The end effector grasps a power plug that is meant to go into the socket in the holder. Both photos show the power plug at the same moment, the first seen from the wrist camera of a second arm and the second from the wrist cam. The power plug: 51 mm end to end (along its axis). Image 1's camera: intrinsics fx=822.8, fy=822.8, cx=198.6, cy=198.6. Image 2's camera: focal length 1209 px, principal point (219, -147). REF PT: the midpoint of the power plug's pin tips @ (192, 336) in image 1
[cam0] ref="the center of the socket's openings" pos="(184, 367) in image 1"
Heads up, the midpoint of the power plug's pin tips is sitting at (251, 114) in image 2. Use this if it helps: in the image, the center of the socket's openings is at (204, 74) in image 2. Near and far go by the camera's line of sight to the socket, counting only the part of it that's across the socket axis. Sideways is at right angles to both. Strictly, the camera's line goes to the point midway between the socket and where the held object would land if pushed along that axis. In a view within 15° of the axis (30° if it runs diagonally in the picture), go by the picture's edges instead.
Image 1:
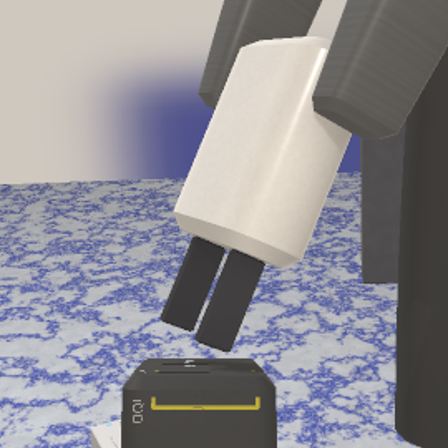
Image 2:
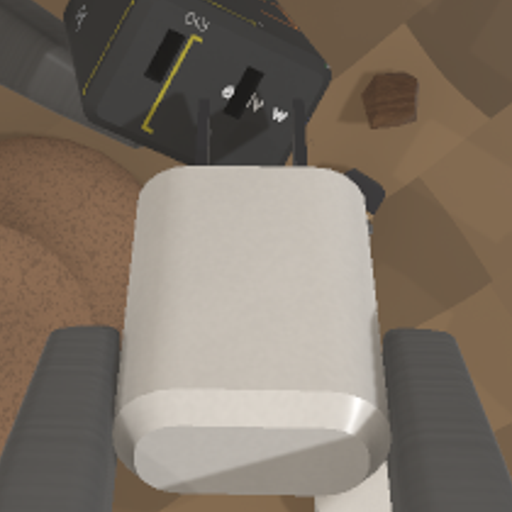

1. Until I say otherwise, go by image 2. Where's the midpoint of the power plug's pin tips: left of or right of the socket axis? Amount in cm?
0.30 cm right
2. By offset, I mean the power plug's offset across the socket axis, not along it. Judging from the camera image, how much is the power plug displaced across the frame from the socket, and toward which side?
3.0 mm toward the right
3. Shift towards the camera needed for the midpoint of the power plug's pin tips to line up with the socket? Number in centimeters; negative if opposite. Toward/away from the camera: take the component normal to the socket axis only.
+0.66
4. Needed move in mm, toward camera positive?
6.6 mm
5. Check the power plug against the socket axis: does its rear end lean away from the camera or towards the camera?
Away
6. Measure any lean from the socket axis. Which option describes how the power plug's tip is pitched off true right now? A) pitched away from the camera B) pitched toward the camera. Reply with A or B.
B
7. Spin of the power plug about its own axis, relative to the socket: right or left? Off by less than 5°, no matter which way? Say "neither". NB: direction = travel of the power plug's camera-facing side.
Left
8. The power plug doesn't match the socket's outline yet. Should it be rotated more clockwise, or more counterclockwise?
It should be rotated more clockwise.
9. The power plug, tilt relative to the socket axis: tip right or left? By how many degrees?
19° right
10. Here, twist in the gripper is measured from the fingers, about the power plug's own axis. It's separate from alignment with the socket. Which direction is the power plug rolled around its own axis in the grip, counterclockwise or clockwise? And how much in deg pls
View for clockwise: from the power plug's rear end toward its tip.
1° clockwise
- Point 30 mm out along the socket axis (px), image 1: (184, 176)
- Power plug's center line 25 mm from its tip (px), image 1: (249, 196)
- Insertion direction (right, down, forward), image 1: [0.00, 0.99, -0.10]
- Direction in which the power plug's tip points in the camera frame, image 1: [-0.38, 0.92, -0.07]
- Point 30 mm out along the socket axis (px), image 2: (251, 166)
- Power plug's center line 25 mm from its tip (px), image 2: (251, 256)
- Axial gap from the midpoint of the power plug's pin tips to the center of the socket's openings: 0.44 cm
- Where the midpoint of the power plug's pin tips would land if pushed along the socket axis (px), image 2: (244, 102)
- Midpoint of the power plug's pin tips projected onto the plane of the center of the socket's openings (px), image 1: (192, 363)
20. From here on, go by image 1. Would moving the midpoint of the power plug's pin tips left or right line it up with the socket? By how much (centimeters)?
0.13 cm left
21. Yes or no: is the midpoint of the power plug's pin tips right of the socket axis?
Yes
